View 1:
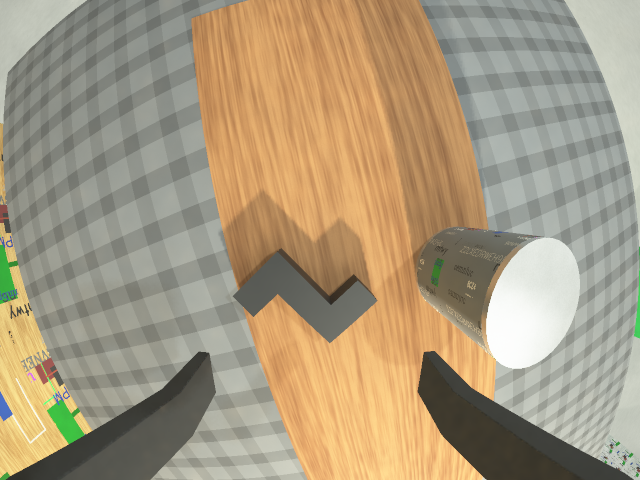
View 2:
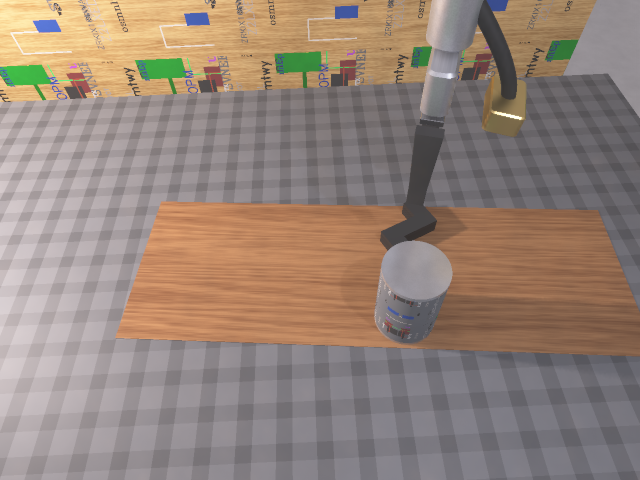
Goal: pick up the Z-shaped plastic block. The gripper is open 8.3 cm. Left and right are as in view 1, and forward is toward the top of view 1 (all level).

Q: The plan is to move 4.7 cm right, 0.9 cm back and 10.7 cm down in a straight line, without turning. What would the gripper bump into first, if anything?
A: The can
